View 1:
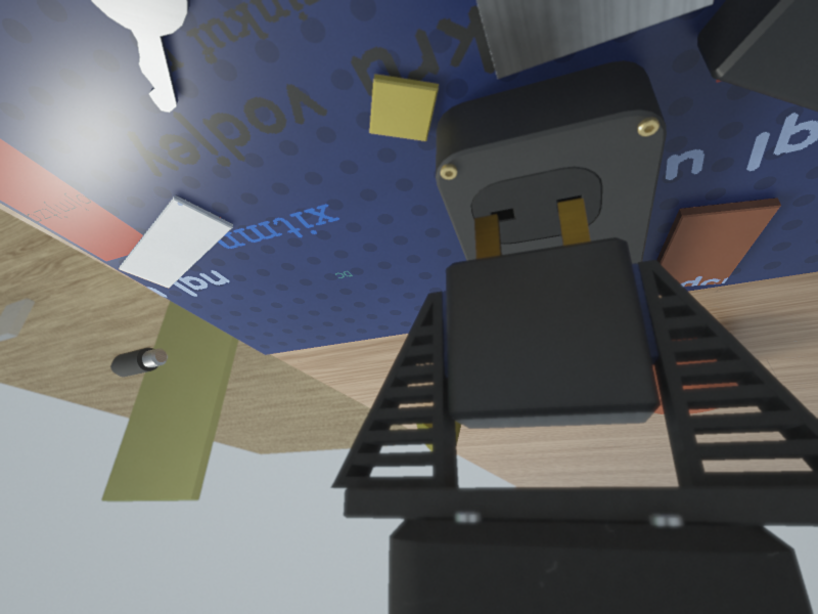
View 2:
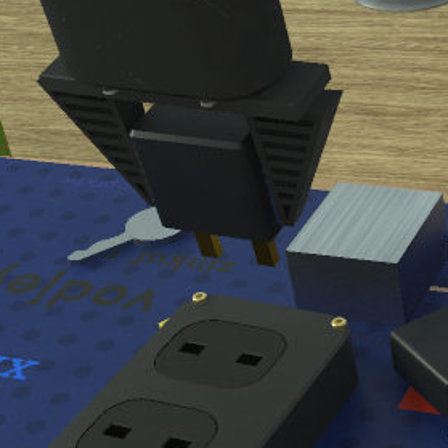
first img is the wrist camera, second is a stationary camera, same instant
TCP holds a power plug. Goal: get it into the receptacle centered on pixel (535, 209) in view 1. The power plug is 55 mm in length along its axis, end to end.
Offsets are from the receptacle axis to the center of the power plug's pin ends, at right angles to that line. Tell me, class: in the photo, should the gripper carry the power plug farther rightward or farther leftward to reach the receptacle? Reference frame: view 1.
It should carry it farther rightward.
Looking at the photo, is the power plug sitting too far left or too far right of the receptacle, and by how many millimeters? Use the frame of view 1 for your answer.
Too far left, 2 mm
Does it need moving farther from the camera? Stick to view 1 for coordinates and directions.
Yes.
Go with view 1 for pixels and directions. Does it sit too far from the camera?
No.
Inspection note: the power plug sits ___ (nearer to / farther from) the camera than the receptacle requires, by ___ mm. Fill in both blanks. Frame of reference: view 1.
Nearer to, 25 mm
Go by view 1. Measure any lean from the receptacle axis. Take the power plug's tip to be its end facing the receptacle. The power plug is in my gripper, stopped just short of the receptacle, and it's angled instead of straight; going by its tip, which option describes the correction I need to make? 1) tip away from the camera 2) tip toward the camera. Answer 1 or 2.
1
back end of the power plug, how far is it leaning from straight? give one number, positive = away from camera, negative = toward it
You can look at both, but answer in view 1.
+7°
